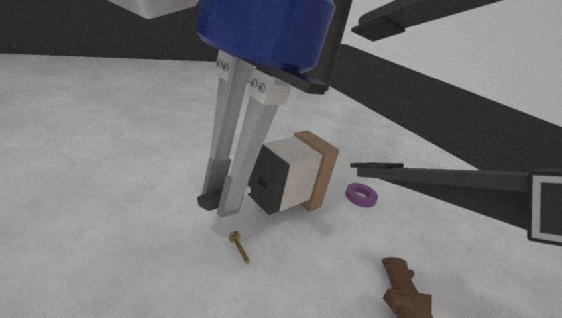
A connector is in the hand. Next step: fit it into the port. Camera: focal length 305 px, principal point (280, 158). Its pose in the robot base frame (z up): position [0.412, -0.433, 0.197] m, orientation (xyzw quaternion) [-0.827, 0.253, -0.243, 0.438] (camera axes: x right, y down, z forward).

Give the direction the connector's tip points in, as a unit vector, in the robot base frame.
[1.00, 0.08, -0.04]
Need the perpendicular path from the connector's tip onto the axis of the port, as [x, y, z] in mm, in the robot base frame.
[0.0, -3.1, 3.1]
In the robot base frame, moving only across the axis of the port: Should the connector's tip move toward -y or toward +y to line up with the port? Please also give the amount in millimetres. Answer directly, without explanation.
-y, 3 mm
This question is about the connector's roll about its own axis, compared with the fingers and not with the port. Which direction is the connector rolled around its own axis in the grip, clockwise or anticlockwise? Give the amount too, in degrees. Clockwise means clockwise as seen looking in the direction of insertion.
Hard to tell from this view: somewhere between 7° anticlockwise and 36° anticlockwise. I'd look again from closer, or from another side.
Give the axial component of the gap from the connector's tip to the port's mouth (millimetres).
15 mm
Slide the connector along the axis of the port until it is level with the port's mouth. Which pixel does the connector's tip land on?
(260, 183)
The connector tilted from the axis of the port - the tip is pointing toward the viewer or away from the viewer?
Away
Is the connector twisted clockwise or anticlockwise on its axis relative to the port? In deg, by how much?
Hard to tell from this view: probably between 14° anticlockwise and 43° anticlockwise. A closer look or another angle would help.
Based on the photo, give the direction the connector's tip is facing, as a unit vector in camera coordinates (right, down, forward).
[0.69, -0.21, 0.69]
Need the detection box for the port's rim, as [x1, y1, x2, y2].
[258, 177, 267, 188]
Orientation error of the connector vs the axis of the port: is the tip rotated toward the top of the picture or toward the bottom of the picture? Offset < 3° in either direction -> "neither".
neither
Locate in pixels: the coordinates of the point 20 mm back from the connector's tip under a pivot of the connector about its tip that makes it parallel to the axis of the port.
(225, 195)
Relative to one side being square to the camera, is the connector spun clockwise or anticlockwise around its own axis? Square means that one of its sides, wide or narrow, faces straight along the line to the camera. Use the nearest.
Clockwise
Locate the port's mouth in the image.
(262, 182)
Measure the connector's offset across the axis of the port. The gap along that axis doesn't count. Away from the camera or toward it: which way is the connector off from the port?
away
